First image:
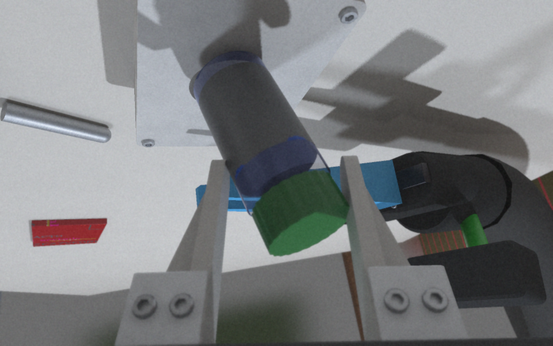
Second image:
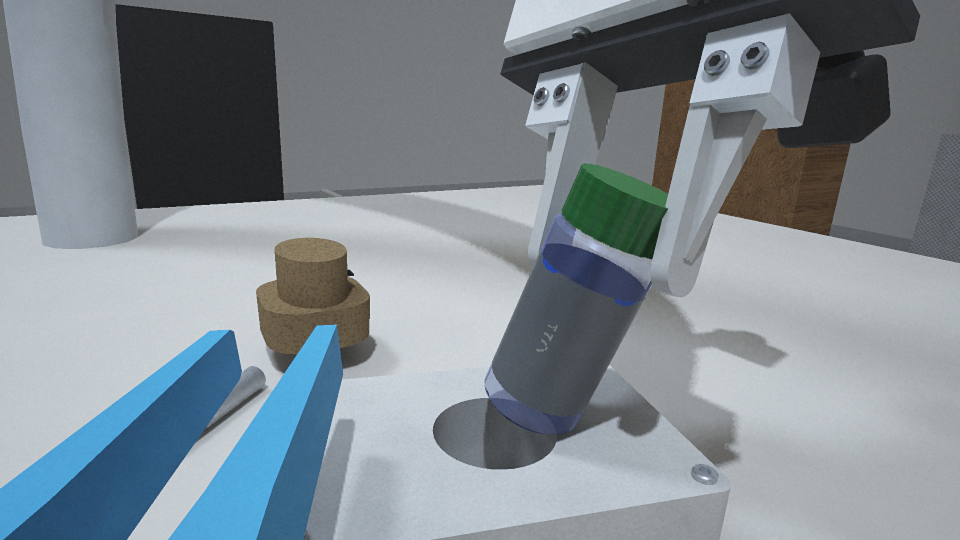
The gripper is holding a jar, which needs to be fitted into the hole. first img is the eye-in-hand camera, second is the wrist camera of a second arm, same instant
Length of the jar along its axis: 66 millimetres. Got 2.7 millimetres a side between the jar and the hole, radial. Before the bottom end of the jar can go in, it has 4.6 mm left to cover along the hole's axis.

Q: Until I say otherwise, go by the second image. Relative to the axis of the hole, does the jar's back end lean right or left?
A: right

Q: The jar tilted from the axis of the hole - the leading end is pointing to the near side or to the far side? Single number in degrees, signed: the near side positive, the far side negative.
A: -5

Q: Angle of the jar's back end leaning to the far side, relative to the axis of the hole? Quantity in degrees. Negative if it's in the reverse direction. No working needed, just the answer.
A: -5

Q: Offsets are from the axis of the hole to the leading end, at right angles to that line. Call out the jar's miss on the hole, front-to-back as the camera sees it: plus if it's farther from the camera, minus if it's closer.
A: +8 mm

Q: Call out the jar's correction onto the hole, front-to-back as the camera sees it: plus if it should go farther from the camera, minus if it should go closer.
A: -8 mm
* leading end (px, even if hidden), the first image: [228, 79]
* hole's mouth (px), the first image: [231, 86]
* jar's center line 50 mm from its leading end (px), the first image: [287, 188]
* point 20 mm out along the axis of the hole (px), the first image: [237, 130]
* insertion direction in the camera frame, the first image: [-0.17, -0.93, 0.33]
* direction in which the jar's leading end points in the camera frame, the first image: [-0.42, -0.78, 0.47]
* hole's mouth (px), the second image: [494, 429]
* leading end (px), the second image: [528, 403]
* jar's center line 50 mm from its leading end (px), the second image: [605, 245]
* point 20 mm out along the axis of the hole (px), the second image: [498, 362]
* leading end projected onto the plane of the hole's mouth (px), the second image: [527, 417]
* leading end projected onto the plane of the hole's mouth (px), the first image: [227, 69]
